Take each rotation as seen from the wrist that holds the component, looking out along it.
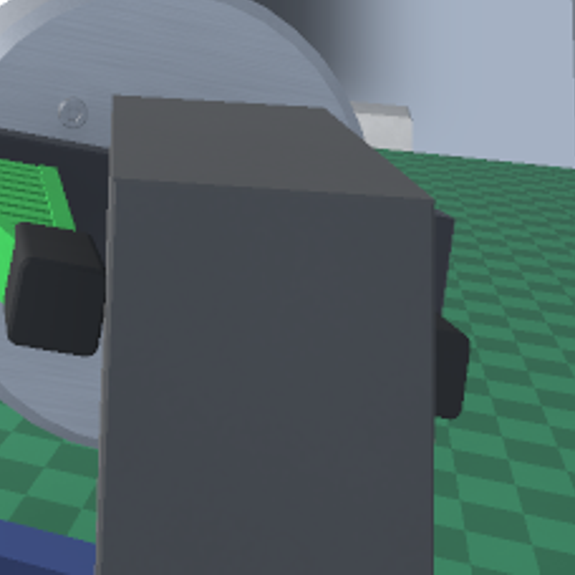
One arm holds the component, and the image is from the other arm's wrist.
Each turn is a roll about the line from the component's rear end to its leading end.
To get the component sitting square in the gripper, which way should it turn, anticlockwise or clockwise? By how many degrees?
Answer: anticlockwise, 9°
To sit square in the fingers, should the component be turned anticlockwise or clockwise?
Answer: anticlockwise
